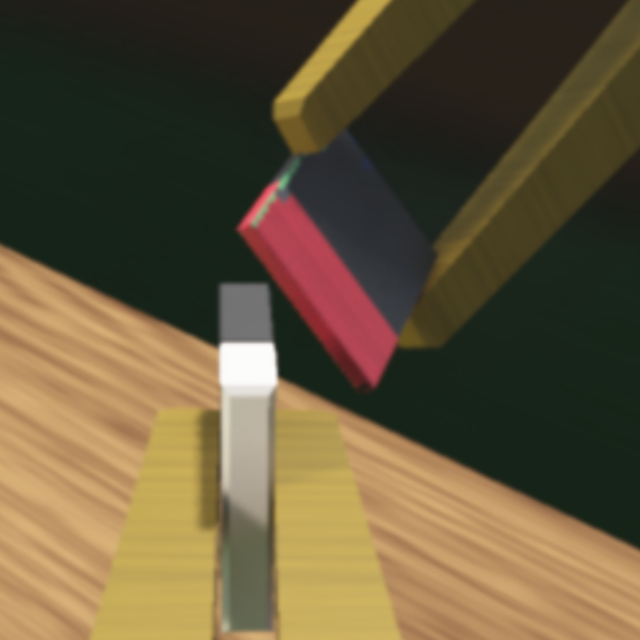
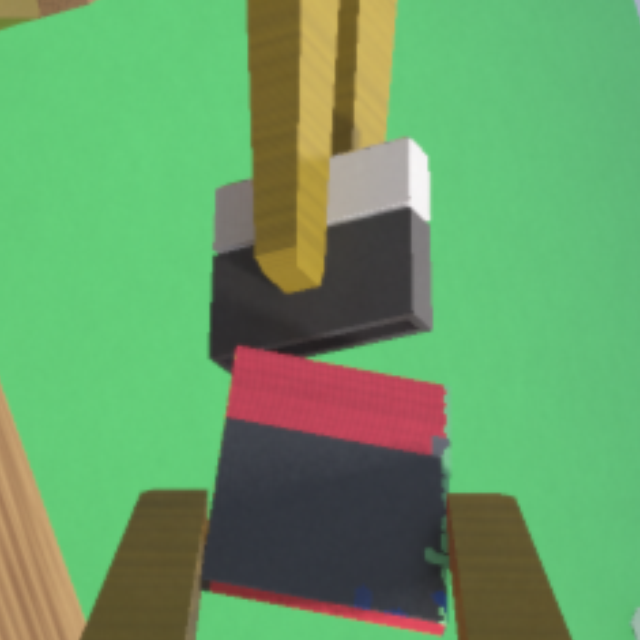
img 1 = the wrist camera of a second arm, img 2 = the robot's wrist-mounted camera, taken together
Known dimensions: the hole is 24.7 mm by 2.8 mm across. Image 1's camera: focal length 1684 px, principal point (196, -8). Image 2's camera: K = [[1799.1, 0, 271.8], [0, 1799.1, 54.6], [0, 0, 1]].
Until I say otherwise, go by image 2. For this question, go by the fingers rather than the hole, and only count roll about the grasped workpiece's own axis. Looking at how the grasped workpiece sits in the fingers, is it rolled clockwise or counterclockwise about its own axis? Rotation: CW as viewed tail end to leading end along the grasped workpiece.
Clockwise

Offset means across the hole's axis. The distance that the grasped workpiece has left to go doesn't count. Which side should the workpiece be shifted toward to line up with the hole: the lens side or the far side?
the far side

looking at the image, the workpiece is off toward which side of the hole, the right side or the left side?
the right side

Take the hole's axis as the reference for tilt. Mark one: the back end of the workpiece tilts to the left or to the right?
left

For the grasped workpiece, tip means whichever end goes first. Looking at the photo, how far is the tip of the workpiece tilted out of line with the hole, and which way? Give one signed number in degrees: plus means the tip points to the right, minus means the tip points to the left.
4°

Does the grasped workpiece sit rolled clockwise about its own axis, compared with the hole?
Yes

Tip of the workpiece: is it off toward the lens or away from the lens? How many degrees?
Away from the lens, 22°

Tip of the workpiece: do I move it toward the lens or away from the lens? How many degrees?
Toward the lens, 22°
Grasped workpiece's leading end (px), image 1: (306, 309)
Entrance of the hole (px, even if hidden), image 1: (243, 397)
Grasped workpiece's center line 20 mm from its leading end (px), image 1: (354, 228)
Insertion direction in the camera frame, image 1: [-0.01, 0.25, -0.97]
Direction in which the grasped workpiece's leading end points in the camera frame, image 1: [-0.36, 0.34, -0.87]
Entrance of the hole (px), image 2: (318, 344)
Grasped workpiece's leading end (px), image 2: (342, 371)
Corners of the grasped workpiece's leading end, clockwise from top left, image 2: (237, 344), (451, 385), (447, 398), (234, 357)
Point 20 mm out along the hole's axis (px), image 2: (316, 510)
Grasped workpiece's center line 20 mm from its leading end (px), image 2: (330, 511)
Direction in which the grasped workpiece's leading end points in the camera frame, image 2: [0.09, -0.56, 0.82]
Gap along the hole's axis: 7.7 mm
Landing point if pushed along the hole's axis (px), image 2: (342, 308)
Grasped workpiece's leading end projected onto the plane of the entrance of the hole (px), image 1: (309, 339)

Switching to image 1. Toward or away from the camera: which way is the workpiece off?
Toward the camera

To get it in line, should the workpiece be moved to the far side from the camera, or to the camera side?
To the far side from the camera, 6.4 mm.
